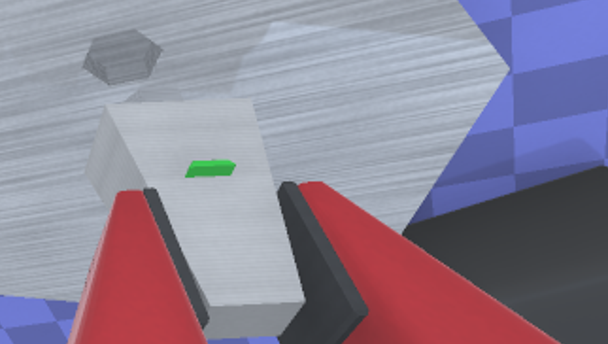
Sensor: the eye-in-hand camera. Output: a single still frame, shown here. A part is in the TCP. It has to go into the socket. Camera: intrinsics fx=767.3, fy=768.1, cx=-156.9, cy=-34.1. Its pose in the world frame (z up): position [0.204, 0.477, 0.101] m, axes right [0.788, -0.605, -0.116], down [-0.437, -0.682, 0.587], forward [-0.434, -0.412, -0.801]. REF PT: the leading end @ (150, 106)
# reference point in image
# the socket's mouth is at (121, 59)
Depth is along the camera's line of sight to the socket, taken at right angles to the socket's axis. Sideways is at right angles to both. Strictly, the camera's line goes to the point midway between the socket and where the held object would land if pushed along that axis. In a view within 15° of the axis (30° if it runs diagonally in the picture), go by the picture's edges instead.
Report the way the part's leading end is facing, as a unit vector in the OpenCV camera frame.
[-0.04, -0.64, 0.77]

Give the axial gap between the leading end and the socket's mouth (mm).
9.6 mm

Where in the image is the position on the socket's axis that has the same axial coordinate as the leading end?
(133, 105)

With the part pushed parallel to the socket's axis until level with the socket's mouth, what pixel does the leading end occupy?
(137, 60)

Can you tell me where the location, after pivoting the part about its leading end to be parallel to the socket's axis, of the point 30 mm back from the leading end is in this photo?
(205, 303)

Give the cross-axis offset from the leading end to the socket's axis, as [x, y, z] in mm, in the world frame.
[-1.8, 1.5, 0.0]

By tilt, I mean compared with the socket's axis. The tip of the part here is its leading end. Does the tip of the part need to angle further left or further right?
Further right

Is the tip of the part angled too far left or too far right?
Too far left

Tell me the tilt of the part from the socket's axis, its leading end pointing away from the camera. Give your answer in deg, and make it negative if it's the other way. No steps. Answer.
-7

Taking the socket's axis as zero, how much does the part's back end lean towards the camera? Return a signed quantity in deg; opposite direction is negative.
-7

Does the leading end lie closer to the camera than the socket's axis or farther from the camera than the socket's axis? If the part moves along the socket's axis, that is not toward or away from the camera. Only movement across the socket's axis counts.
Farther

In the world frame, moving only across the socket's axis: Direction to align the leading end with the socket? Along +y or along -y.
+y

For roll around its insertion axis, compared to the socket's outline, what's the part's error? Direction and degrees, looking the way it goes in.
Clockwise 23°

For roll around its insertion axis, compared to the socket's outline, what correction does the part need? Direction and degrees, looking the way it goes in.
Counterclockwise 23°
